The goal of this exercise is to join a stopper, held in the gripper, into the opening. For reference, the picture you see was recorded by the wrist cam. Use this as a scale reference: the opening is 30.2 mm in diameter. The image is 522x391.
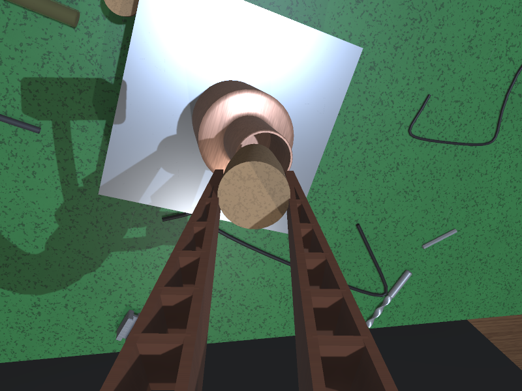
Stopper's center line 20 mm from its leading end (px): (254, 177)
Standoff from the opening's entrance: 3 mm
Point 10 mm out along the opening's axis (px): (268, 164)

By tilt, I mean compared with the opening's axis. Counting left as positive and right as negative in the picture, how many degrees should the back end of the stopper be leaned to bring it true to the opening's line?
-12°
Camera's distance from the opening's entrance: 21.2 cm
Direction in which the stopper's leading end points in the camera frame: [-0.01, -0.36, 0.93]
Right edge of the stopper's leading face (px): (276, 165)
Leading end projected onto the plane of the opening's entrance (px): (253, 164)
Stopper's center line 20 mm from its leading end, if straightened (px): (262, 177)
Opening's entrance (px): (264, 159)
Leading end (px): (254, 165)

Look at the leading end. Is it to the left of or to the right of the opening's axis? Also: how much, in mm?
6 mm left

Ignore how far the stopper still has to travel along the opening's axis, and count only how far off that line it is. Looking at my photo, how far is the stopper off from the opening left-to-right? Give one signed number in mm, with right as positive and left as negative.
-6 mm

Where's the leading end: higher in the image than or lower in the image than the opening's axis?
Lower

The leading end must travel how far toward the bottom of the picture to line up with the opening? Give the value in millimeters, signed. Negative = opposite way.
-2
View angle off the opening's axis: 21 degrees
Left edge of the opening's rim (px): (237, 161)
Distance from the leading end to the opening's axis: 6 mm
